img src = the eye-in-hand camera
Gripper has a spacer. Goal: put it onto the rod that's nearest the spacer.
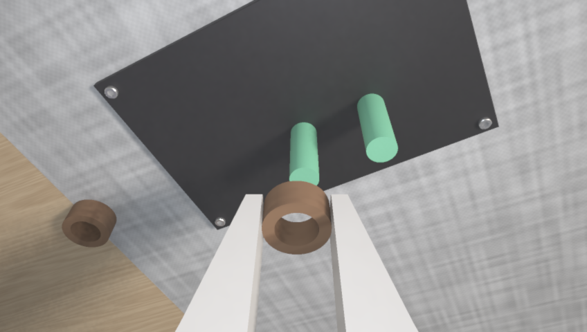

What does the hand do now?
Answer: Swing the spacer's tail end 2.6° further from the camera, pivoting on its leading end. Move the spacer 3 mm to the right and 3 mm further from the camera. Then guide it straight on.

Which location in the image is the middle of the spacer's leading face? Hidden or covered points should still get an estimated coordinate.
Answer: (296, 206)

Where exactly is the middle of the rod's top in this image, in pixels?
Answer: (304, 179)

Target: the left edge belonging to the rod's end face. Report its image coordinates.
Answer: (289, 179)

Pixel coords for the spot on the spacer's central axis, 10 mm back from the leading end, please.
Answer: (296, 225)

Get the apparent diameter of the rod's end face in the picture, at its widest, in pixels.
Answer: 30 px

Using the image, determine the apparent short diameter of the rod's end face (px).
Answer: 23 px

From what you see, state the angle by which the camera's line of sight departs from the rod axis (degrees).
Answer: 39.2°

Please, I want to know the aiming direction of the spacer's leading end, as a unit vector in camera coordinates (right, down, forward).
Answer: [0.00, -0.58, 0.82]

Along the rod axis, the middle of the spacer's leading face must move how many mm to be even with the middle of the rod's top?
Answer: 18 mm

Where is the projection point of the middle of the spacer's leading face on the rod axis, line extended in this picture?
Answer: (304, 211)

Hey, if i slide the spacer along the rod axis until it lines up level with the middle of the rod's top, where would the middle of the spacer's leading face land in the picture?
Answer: (296, 174)
